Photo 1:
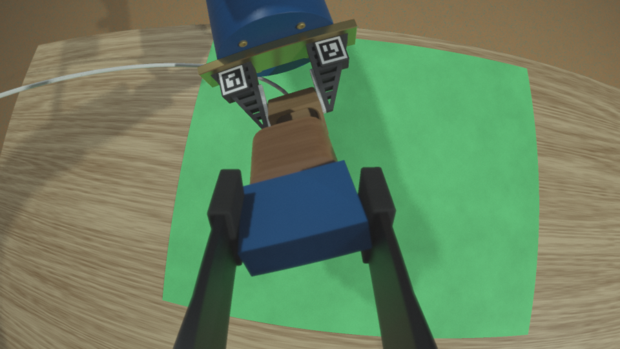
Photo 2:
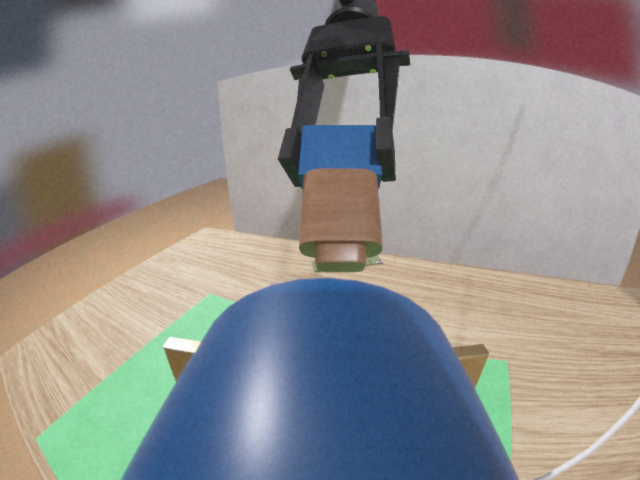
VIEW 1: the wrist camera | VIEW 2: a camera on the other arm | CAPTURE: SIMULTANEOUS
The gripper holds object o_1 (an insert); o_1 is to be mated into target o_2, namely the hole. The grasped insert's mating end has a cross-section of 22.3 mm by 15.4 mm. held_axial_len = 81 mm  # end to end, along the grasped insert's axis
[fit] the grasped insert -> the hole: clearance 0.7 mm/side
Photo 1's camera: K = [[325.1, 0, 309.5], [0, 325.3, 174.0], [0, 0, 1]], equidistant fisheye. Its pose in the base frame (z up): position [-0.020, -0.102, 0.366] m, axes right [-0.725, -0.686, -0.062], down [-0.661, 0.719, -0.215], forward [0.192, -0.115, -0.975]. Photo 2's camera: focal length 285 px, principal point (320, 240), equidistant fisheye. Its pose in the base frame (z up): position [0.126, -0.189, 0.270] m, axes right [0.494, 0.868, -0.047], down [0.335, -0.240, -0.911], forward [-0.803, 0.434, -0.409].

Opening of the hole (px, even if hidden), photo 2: (327, 291)
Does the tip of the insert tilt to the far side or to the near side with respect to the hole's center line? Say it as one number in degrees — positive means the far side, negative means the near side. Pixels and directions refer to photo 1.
0
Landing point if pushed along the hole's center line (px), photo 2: (340, 290)
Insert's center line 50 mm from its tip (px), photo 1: (297, 192)
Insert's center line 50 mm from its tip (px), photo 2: (340, 175)
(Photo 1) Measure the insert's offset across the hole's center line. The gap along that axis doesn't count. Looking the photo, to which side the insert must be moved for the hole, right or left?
Right
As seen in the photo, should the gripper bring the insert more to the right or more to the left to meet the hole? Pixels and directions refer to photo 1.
It should bring it more to the right.
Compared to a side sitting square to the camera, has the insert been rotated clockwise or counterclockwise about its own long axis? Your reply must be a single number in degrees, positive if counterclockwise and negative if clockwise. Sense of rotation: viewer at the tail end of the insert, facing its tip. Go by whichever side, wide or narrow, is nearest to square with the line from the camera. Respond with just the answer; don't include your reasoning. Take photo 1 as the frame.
8
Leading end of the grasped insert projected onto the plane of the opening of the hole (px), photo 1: (288, 125)
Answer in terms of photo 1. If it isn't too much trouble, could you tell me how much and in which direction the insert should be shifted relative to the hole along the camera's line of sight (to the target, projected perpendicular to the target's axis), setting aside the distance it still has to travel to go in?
1.4 mm away from the camera
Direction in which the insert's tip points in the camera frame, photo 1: [-0.12, -0.56, 0.82]
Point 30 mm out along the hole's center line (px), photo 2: (328, 229)
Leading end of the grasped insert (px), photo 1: (289, 134)
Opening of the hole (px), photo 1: (298, 125)
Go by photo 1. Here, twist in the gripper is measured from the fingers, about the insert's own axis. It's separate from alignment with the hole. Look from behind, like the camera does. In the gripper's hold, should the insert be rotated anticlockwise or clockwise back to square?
It should be rotated clockwise by 13 degrees.
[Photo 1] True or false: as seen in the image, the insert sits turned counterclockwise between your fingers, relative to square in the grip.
True
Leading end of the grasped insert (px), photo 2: (340, 267)
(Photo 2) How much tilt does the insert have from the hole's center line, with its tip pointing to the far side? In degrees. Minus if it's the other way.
0
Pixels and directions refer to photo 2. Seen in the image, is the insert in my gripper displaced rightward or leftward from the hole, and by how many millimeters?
Rightward, 5.6 mm
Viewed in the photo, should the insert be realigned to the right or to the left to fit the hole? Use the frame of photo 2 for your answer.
Left
